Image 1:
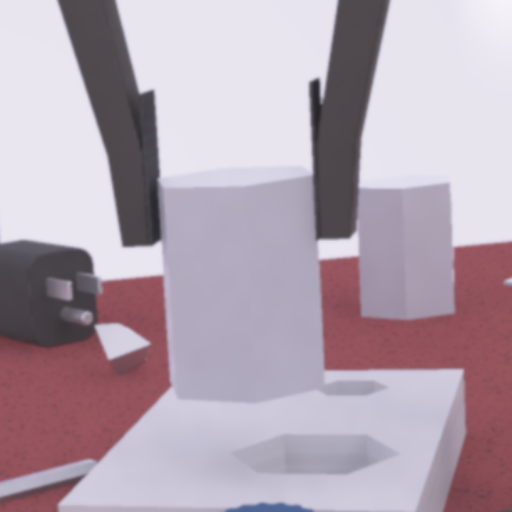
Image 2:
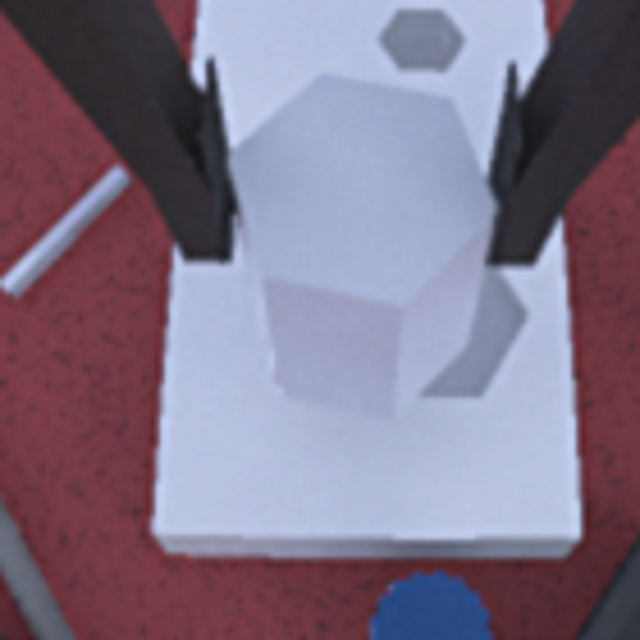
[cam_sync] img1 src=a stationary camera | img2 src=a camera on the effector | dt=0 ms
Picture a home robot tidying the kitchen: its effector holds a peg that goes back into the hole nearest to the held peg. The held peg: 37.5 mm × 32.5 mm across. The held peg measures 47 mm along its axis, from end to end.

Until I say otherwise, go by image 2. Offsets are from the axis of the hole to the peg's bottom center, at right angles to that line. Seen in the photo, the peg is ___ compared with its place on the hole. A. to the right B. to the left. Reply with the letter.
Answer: B
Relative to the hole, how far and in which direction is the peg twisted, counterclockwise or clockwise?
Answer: It's twisted 12.5° clockwise.
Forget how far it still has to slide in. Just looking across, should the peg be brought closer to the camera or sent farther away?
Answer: farther away
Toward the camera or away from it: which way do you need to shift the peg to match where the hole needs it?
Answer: Away
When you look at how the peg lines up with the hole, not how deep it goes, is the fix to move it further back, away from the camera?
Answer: Yes
